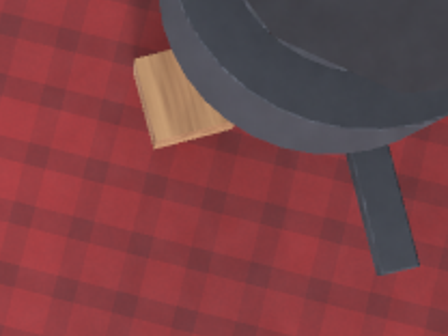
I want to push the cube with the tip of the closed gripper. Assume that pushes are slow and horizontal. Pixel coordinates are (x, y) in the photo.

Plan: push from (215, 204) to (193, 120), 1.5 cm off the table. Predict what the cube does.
It slides along with almost no turn.
